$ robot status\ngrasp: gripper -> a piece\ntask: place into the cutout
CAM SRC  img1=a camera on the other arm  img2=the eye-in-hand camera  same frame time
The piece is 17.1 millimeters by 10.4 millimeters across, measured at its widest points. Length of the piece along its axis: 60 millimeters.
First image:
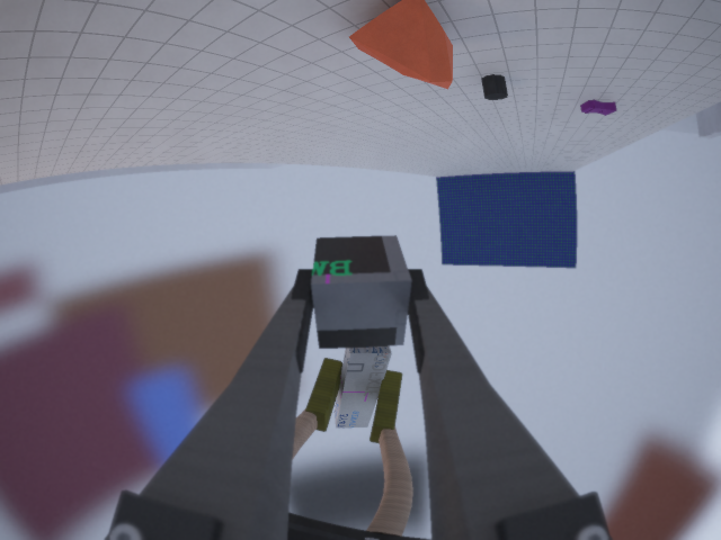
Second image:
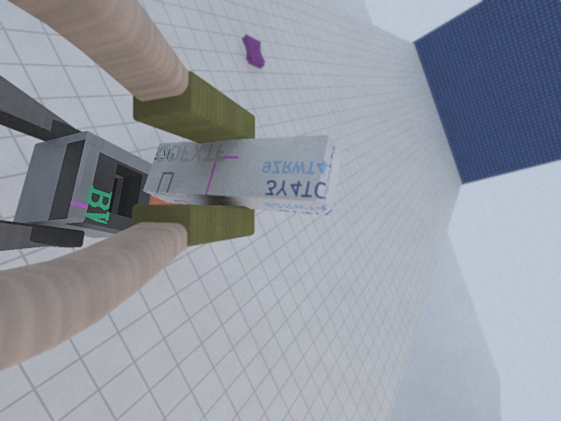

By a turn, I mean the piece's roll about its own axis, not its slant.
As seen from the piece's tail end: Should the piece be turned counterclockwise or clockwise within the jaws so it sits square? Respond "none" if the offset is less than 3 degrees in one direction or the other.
Counterclockwise

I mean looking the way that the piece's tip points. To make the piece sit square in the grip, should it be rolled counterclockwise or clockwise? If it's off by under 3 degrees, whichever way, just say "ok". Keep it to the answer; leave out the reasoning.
Counterclockwise
